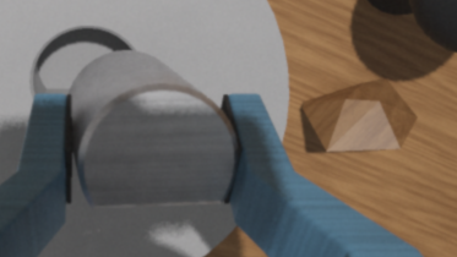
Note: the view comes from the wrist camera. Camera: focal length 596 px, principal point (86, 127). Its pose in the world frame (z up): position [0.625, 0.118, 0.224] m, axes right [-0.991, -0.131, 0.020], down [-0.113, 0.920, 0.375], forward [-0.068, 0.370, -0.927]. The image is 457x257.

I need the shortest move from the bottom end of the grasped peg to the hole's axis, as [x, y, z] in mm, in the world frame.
[9.8, 0.5, 0.0]
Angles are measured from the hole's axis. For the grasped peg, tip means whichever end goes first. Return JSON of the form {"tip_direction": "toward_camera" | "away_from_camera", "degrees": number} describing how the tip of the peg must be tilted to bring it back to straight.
{"tip_direction": "toward_camera", "degrees": 6}
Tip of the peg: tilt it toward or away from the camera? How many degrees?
Toward, 6°
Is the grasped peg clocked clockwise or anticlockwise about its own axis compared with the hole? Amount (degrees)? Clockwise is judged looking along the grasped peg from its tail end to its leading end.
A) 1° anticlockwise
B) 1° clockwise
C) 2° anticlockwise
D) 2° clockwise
C
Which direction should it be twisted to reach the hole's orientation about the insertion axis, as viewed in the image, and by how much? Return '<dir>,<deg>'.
clockwise,2
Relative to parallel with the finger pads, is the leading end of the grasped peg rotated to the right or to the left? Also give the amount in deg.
left, 5°
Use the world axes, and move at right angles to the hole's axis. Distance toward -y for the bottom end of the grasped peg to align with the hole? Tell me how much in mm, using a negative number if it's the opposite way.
-0.5
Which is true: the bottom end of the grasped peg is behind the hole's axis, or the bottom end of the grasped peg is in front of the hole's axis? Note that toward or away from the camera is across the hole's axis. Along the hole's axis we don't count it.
behind
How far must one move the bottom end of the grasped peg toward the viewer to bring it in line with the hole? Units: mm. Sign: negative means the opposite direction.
2.2
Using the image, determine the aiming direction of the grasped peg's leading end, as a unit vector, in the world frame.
[0.05, 0.12, -0.99]
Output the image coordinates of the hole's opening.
(87, 82)
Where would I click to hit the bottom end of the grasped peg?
(124, 108)
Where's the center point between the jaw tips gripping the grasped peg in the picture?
(144, 122)
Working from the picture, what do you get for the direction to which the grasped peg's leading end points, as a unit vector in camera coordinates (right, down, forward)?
[-0.09, -0.26, 0.96]
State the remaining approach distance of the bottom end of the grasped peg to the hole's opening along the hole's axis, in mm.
21.2 mm
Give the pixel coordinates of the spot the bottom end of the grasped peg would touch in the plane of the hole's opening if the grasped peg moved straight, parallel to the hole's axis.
(119, 84)
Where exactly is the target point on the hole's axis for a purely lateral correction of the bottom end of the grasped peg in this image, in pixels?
(89, 106)
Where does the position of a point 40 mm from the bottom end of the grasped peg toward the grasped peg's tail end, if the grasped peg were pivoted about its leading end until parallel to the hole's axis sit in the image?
(139, 172)
